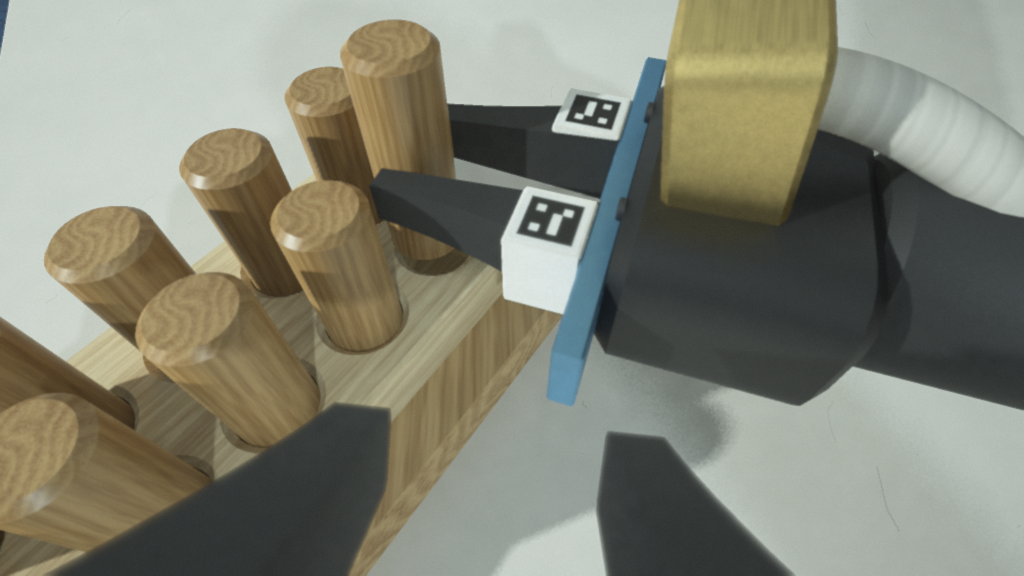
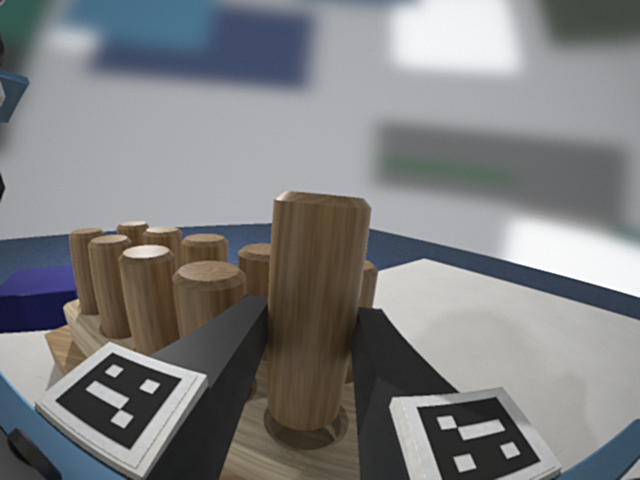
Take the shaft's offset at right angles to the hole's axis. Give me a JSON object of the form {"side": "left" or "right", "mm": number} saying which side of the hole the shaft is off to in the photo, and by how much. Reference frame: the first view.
{"side": "left", "mm": 2.0}
